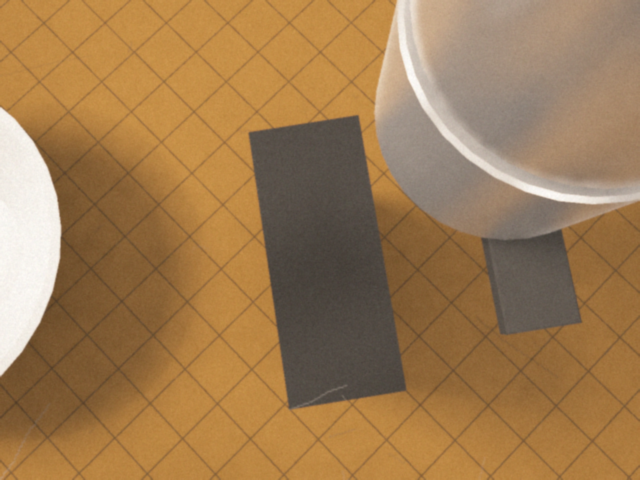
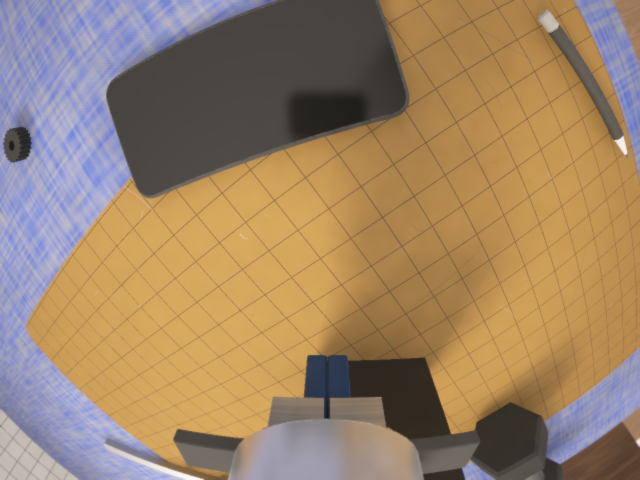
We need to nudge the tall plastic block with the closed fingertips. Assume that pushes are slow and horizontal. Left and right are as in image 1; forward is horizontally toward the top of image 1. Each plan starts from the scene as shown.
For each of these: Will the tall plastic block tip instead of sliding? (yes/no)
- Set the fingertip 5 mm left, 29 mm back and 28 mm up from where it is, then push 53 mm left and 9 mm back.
yes
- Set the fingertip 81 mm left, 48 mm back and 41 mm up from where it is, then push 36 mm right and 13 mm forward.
yes
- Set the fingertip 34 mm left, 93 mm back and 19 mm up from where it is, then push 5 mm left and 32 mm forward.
no
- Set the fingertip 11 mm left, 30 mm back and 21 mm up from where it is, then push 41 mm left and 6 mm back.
yes
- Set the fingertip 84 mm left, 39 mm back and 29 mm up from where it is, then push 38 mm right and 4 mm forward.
yes
